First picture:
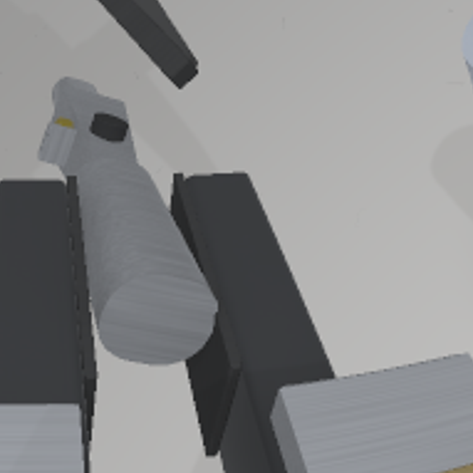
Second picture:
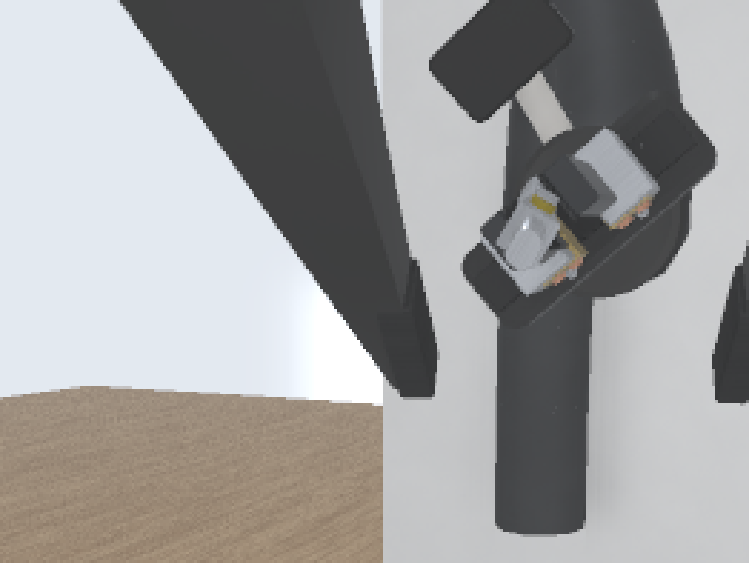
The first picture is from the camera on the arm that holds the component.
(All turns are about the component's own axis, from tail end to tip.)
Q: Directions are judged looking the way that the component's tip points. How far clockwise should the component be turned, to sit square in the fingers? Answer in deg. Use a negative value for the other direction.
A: -18

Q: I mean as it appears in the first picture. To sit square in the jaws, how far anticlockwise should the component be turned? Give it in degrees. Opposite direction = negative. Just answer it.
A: 18
